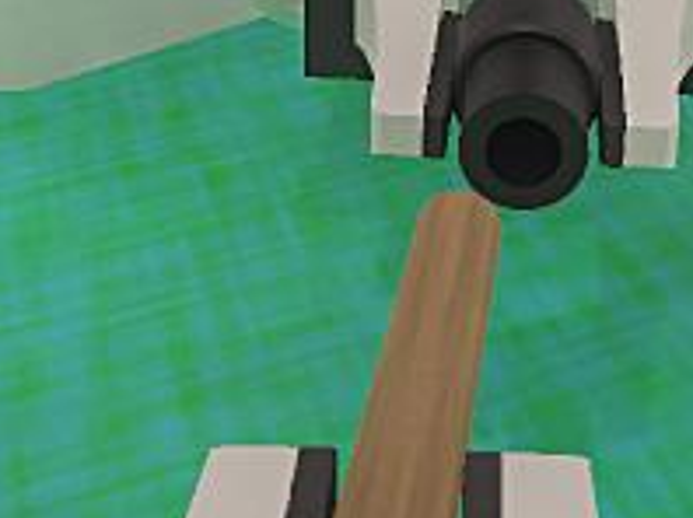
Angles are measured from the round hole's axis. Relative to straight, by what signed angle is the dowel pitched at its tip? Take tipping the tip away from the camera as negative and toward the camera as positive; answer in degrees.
-3°
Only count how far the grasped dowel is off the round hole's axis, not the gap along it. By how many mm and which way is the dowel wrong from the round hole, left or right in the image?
4.6 mm left
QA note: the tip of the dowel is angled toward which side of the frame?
Right
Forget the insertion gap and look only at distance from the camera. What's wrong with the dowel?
Too close to the camera.
